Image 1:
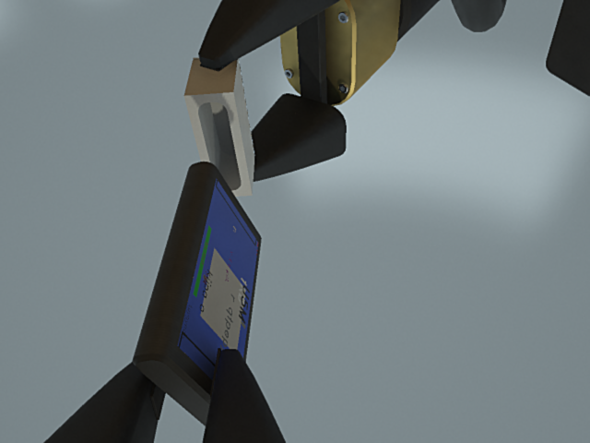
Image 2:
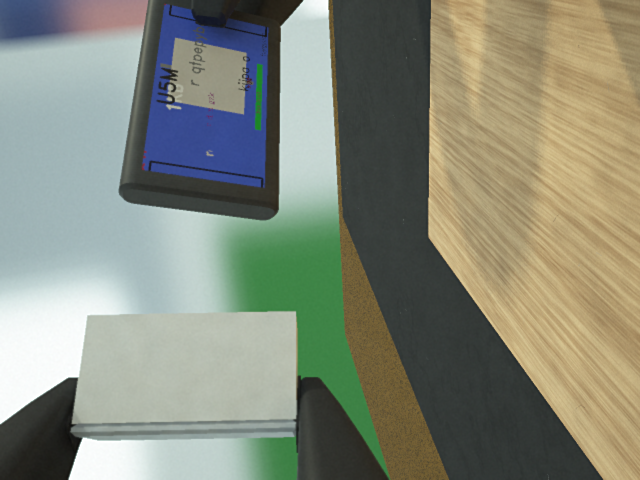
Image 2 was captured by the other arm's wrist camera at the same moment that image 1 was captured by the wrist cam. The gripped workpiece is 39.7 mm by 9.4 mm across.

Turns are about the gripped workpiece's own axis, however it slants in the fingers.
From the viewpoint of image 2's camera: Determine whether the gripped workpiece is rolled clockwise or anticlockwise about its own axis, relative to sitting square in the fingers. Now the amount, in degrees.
Clockwise, 20 deg

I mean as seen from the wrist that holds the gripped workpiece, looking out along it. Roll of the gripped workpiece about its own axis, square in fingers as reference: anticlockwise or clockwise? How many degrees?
Anticlockwise, 20 deg

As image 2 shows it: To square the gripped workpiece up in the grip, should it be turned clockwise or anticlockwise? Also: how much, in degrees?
Anticlockwise, 20 deg
